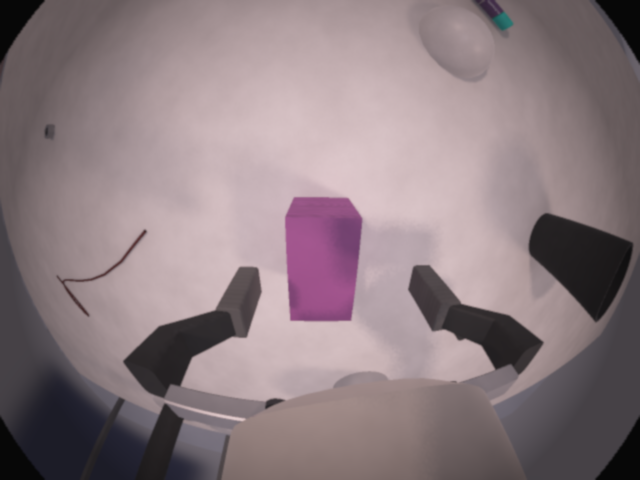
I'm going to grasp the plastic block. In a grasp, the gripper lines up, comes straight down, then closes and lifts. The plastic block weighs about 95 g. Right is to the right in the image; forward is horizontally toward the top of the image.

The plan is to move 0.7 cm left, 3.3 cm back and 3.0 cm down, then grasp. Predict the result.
It's held firmly, and lifts cleanly.

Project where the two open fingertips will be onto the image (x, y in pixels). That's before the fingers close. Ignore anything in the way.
[266, 298] and [374, 297]
